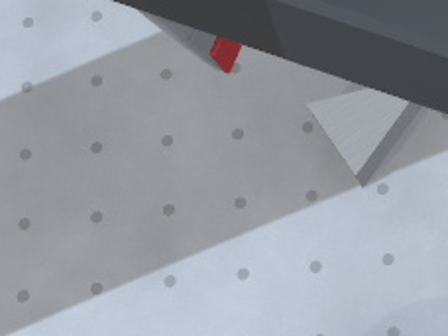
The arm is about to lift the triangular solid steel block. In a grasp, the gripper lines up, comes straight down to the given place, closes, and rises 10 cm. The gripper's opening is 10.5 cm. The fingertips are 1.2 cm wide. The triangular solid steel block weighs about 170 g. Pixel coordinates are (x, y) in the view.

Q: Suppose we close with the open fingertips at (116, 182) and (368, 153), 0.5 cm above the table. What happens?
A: A finger hits the triangular solid steel block on the way in.
